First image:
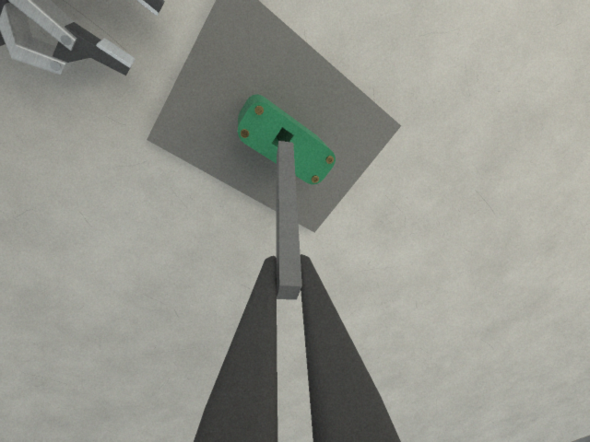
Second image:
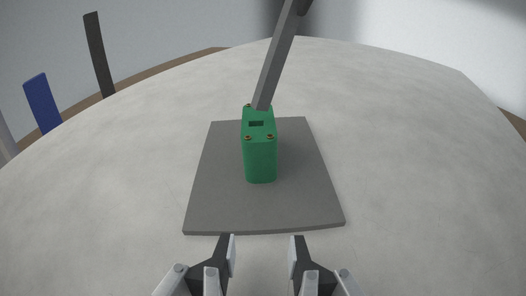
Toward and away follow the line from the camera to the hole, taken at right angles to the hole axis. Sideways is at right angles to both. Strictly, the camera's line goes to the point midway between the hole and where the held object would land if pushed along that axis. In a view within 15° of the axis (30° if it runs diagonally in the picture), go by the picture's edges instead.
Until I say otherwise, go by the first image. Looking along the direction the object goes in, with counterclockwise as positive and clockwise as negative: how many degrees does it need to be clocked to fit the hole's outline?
-28°

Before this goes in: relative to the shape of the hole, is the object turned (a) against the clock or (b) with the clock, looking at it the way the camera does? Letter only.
a

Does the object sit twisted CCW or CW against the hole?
It sits twisted 28° CCW.

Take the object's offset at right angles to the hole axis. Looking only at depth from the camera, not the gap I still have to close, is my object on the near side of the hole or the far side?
It's on the far side.

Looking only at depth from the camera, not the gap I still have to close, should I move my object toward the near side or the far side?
Toward the near side.

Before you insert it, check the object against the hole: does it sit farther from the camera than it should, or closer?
Farther

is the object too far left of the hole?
yes

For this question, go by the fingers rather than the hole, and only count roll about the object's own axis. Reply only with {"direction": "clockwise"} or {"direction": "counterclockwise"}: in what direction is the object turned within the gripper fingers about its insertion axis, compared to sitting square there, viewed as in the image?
{"direction": "clockwise"}

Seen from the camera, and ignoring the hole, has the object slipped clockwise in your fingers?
Yes

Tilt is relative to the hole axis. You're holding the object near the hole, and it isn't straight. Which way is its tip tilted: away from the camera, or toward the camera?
toward

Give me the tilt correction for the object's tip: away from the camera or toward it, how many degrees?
Away from the camera, 16°

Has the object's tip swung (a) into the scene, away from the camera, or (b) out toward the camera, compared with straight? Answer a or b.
b

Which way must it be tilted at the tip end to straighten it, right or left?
left
